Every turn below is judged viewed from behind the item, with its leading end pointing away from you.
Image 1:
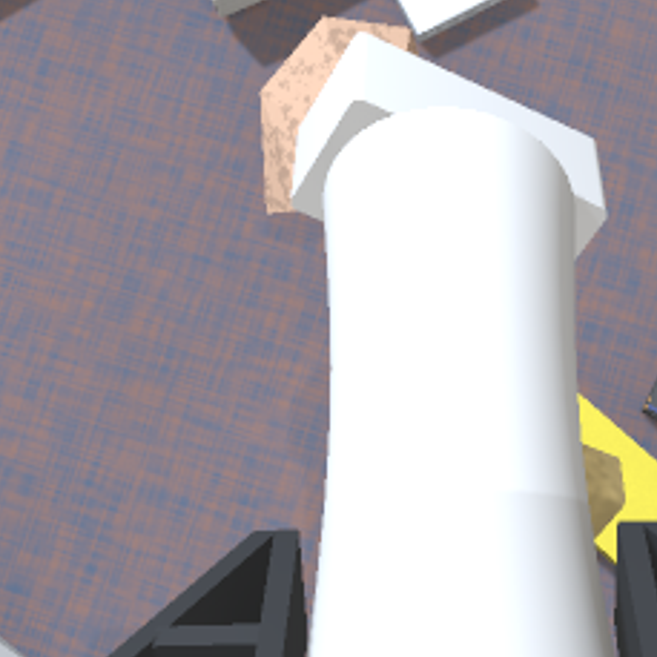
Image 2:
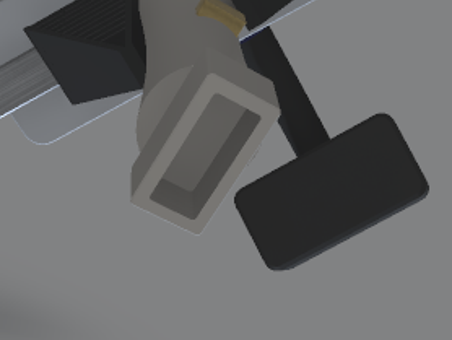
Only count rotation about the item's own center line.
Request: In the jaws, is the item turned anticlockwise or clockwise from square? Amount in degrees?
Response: clockwise, 30°

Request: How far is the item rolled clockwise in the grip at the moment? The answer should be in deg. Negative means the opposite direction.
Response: 30
